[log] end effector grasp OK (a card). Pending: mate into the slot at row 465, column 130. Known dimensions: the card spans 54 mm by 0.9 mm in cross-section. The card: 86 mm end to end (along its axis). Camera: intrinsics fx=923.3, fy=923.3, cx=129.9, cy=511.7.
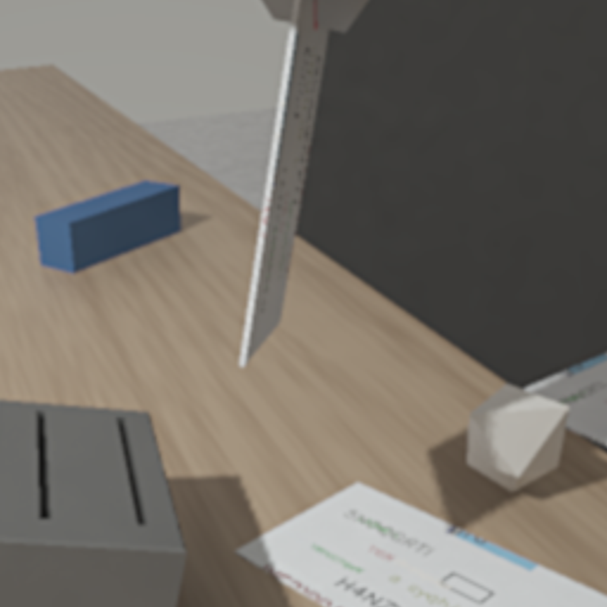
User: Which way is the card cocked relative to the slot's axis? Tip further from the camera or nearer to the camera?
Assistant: nearer
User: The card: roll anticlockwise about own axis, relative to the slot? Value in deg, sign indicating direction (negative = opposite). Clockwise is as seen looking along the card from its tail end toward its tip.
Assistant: -23
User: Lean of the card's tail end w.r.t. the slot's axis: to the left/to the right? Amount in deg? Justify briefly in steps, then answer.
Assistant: Tip at (262, 342)
50 mm back along its center line: (299, 108)
If it were straight, that would be at (313, 111)
The difference has a component of 13.0 px to the left
At about 4.84 px/mm, that's 13.0 / 4.84 = 2.7 mm
Its tail end leans asin(2.7 / 50) = 3° that way, so its tip points to the right
Final answer: left, 3°
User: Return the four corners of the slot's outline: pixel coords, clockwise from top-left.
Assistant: (116, 417), (125, 417), (148, 525), (137, 525)
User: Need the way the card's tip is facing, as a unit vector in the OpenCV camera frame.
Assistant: [-0.10, 0.91, 0.39]
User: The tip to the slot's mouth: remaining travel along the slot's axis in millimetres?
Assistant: 38.0 mm
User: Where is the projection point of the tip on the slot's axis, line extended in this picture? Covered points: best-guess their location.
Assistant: (153, 323)
